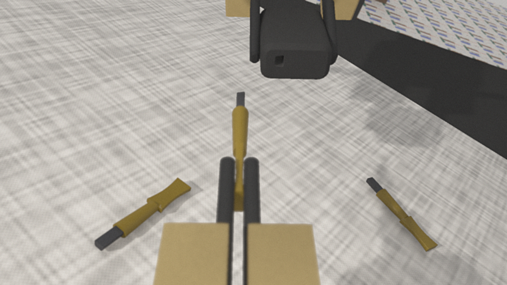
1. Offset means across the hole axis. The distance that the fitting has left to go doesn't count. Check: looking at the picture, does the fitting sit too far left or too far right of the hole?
Too far left

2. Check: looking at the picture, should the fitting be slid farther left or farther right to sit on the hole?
Farther right

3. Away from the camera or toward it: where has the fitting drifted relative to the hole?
Toward it

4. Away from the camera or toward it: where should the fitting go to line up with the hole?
Away from it
